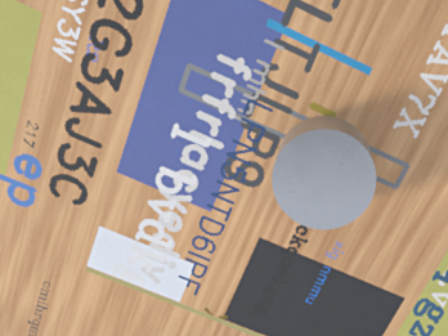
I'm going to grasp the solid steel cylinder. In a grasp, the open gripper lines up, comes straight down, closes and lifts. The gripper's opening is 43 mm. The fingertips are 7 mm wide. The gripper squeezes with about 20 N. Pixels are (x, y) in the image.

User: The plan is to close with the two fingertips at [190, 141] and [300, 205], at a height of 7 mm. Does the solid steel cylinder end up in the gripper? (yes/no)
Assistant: no
